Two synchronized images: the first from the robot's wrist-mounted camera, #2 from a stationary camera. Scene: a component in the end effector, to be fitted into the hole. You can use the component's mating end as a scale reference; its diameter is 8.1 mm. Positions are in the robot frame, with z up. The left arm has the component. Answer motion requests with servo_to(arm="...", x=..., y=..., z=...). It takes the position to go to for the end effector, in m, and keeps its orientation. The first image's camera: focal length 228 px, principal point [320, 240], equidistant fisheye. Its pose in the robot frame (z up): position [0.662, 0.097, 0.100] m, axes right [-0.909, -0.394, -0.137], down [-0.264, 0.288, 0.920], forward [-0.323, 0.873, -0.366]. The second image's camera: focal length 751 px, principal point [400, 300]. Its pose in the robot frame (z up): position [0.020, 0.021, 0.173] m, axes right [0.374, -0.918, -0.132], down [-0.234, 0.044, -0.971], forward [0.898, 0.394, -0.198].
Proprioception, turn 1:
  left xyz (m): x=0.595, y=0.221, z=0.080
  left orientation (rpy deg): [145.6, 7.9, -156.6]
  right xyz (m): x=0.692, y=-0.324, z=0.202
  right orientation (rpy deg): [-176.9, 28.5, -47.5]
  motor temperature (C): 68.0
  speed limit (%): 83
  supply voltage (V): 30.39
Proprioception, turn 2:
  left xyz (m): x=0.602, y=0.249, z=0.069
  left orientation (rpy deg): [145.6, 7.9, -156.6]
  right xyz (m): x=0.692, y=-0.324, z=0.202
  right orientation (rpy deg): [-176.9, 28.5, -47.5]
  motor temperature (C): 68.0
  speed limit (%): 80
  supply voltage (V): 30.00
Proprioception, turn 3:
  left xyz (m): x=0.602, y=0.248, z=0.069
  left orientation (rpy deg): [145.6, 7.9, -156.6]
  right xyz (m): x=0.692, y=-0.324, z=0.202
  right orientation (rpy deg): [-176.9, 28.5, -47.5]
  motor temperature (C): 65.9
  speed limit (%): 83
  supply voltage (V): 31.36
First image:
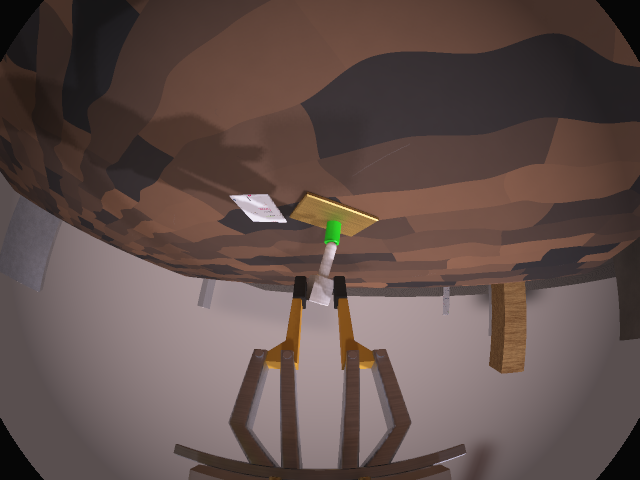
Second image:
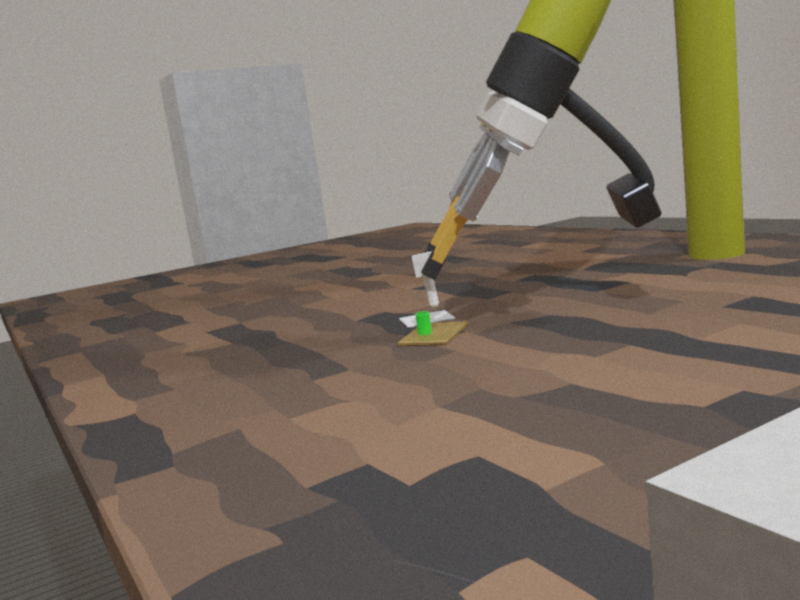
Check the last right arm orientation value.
[-176.9, 28.5, -47.5]
